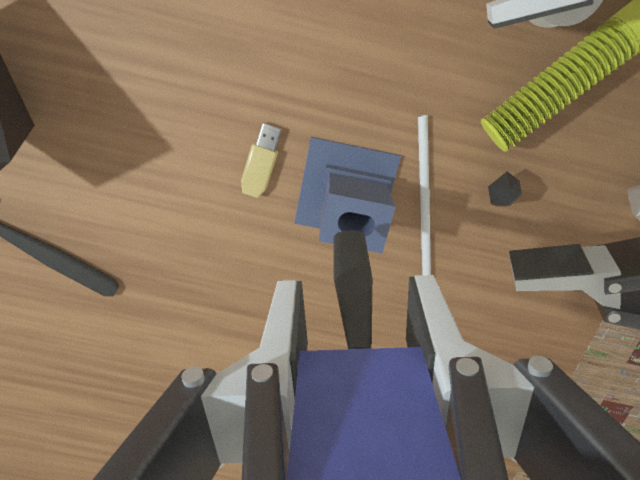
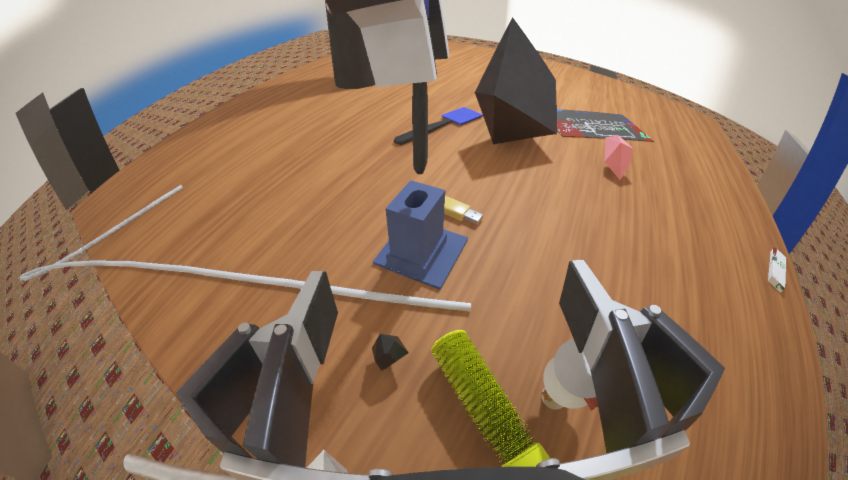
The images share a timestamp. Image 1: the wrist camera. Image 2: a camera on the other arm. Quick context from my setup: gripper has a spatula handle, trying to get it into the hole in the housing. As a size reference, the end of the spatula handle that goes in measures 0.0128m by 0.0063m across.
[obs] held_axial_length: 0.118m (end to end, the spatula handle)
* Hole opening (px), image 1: [356, 224]
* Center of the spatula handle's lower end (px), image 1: [349, 235]
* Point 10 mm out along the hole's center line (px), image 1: [357, 232]
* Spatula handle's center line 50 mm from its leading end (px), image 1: [354, 296]
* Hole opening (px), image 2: [416, 198]
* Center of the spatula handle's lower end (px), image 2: [420, 170]
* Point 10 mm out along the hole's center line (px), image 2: [416, 184]
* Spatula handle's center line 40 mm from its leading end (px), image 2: [420, 100]
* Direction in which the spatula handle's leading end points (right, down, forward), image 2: [0.00, 0.70, 0.71]
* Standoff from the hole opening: 16 mm
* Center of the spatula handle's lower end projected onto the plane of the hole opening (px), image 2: [420, 195]
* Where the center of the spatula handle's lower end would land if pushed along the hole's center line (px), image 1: [347, 220]
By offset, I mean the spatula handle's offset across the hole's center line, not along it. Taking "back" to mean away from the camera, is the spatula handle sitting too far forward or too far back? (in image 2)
too far back
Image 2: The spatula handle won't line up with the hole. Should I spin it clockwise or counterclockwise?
Spin it 14° clockwise.
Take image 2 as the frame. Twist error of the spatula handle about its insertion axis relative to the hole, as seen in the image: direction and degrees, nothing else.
counterclockwise 14°
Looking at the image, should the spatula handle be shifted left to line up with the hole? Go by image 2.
Yes
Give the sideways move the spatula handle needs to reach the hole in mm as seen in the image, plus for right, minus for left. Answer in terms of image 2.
-3 mm
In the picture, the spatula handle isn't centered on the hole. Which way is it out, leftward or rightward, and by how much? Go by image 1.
Leftward, 4 mm
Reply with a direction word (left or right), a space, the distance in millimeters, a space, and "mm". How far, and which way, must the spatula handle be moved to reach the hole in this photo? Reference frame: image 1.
right 4 mm
